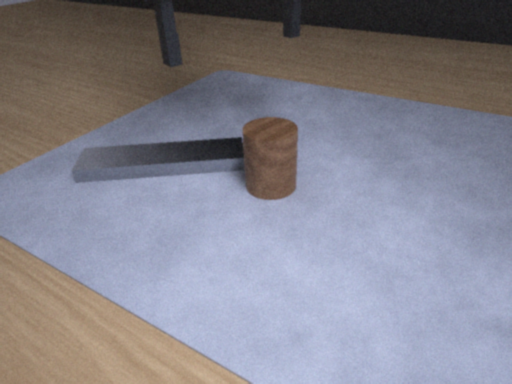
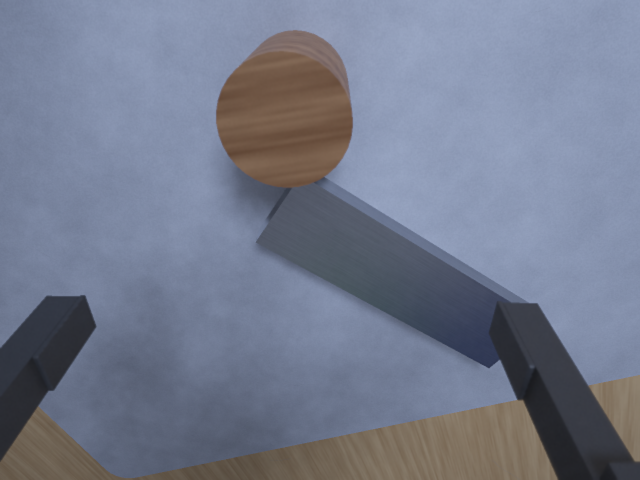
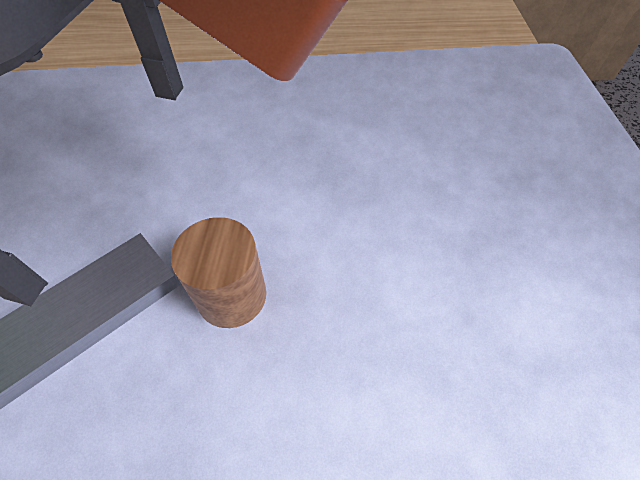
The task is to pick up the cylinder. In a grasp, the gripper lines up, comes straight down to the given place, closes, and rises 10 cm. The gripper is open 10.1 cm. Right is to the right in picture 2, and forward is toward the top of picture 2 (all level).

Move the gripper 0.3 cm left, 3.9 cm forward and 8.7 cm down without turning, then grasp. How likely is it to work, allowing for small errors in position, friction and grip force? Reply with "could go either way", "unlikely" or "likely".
likely

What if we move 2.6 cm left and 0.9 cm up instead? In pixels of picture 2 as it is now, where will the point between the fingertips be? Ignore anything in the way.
[177, 338]

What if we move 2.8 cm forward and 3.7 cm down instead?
[297, 155]

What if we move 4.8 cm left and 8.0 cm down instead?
[189, 182]
